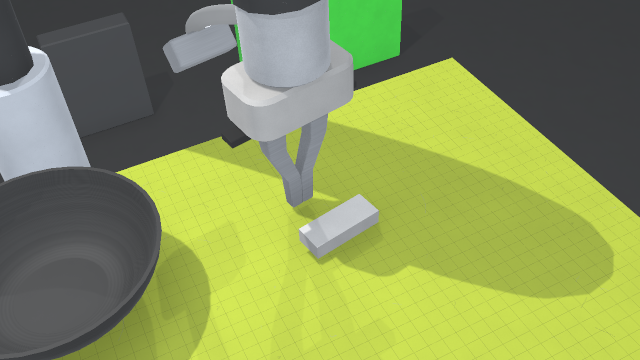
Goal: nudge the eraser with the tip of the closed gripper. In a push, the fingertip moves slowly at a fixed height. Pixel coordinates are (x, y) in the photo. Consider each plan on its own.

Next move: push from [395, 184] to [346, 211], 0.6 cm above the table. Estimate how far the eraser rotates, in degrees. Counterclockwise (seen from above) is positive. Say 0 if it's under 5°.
8

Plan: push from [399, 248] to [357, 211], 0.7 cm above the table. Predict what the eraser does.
It slides, and turns counterclockwise by about 30° (seen from above).

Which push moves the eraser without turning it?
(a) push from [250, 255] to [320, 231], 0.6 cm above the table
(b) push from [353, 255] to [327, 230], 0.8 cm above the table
(a)
